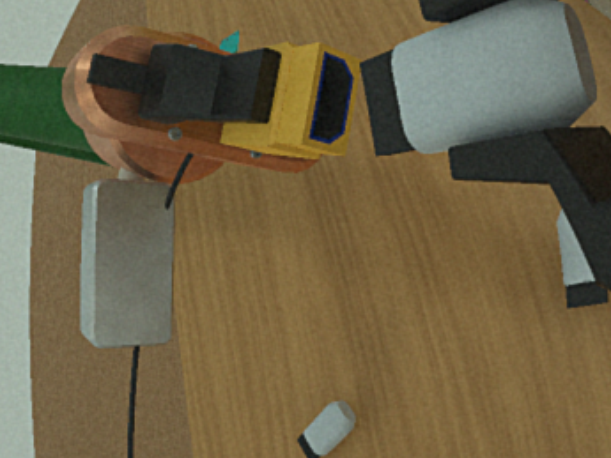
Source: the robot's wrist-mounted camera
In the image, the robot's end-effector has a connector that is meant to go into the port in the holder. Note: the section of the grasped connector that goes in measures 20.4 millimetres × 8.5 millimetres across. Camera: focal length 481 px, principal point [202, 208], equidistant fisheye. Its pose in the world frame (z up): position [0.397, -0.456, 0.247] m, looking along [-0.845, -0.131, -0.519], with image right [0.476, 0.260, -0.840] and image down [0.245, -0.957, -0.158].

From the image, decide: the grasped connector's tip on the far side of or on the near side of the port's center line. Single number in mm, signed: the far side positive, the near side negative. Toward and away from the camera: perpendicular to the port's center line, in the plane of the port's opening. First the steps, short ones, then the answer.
Tip at [379, 109], port at [333, 100]
Gap along the axis ≈ 21.5 mm
Pushed straight in, it lands at [320, 110]
Its miss has a component of 13.7 px to the near side
Scale that way ≈ 3.02 px/mm
Offset = 13.7 / 3.02 = 4.5 mm
So: -4.5
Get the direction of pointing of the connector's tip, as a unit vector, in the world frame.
[-0.95, -0.30, -0.10]
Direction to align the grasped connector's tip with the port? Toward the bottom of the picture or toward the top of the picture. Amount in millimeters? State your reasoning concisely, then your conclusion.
Tip at [379, 109], port at [333, 100]
Gap along the axis ≈ 21.5 mm
Pushed straight in, it lands at [320, 110]
Its miss has a component of 9.8 px toward the bottom of the picture
Scale that way ≈ 3.89 px/mm
Offset = 9.8 / 3.89 = 2.5 mm
So: up, 2.5 mm
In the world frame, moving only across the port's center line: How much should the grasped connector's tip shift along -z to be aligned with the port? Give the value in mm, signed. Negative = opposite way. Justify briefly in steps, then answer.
Move toward the bottom of the picture ≈ -2.5 mm, along [0.10, -0.94, -0.32]
Move to the far side ≈ 4.5 mm, along [0.07, 0.32, -0.94]
z: -2.5 × -0.32 + 4.5 × -0.94 = -3.4 mm
So: 3.4
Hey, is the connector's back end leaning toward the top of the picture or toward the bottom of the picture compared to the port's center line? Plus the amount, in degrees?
up, 12°
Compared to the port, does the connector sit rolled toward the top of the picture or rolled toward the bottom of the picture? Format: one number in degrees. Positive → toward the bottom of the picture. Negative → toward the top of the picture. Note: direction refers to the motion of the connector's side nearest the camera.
15
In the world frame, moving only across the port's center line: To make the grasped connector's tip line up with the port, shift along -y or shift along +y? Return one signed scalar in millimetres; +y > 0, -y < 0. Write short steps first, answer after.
Move toward the bottom of the picture ≈ -2.5 mm, along [0.10, -0.94, -0.32]
Move to the far side ≈ 4.5 mm, along [0.07, 0.32, -0.94]
y: -2.5 × -0.94 + 4.5 × 0.32 = 3.8 mm
So: 3.8
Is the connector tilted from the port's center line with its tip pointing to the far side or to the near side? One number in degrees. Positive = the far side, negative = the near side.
-4
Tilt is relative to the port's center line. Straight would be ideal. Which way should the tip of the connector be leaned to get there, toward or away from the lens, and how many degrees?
Away from the lens, 4°
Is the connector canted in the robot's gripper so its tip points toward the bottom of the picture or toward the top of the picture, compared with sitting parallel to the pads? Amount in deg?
down, 1°
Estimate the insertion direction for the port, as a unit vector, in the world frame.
[-0.99, -0.07, -0.10]
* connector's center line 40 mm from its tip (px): [546, 61]
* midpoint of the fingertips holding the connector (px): [476, 82]
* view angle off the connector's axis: 50°
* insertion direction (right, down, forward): [-0.41, -0.16, 0.90]
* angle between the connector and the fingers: 15°
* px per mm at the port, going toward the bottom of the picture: 3.8
